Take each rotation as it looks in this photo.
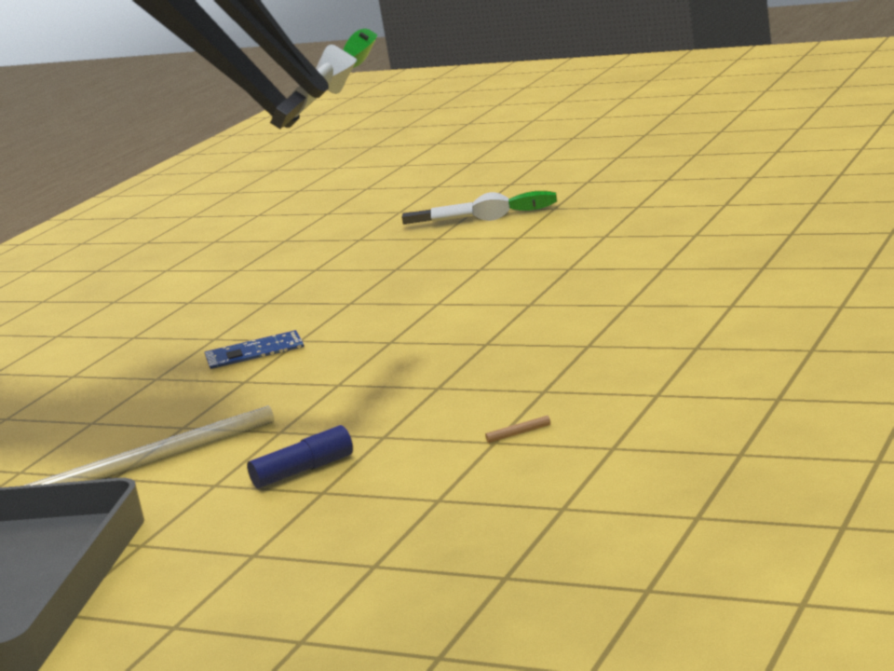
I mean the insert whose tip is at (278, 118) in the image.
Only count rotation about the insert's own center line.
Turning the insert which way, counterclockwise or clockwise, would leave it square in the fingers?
clockwise

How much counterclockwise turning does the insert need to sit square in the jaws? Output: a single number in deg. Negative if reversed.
-16
